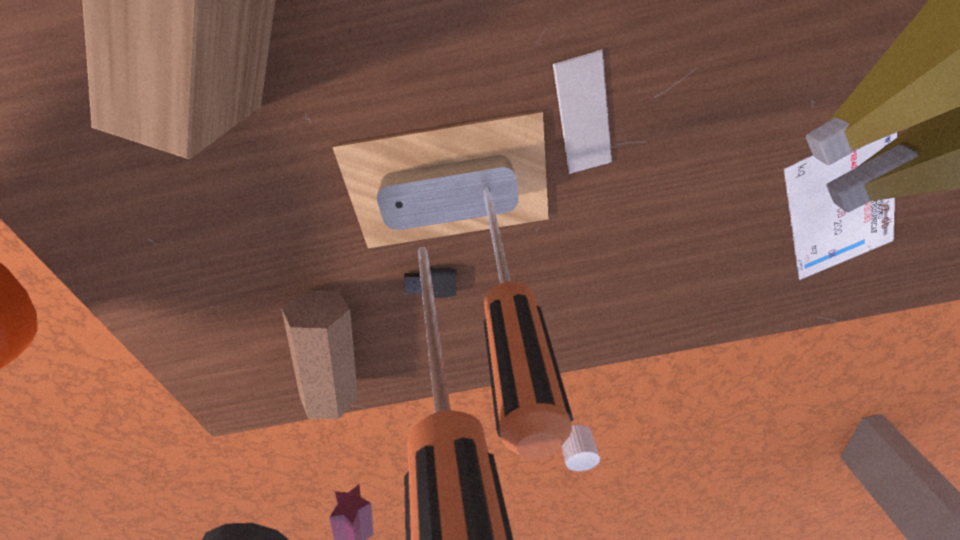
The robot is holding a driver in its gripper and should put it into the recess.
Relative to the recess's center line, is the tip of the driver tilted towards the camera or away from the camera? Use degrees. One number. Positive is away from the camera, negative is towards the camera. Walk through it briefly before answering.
If it were straight, the driver would be seen about 33° from end-on
It's seen about 27° from end-on
Its tail end leans 33 - 27 = 6° towards the camera, so its tip points away from the camera
Answer: 6

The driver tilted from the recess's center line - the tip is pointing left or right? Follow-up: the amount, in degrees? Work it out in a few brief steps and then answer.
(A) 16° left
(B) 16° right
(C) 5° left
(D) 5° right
Tip at [422, 250]
50 mm back along its center line: [432, 331]
If it were straight, that would be at [415, 345]
The difference has a component of 14.5 px right
At about 3.58 px/mm, that's 14.5 / 3.58 = 4.1 mm
Its tail end leans asin(4.1 / 50) = 5° that way, so its tip points left
Answer: C

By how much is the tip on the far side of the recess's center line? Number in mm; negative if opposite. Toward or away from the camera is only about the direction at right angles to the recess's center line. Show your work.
Tip at [422, 250], recess at [399, 204]
Gap along the axis ≈ 44.9 mm
Pushed straight in, it lands at [425, 198]
Its miss has a component of 10.2 px towards the camera
Scale that way ≈ 1.94 px/mm
Offset = 10.2 / 1.94 = 5.3 mm
Answer: -5.3

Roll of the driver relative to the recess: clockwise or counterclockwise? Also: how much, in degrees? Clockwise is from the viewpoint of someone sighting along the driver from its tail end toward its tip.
Can't tell exactly from this view: somewhere between 32° clockwise and 3° counterclockwise. I'd look again from closer, or from another side.

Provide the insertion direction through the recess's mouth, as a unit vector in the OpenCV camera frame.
[-0.07, -0.57, 0.81]

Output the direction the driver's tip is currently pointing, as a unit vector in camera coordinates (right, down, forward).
[-0.17, -0.49, 0.85]
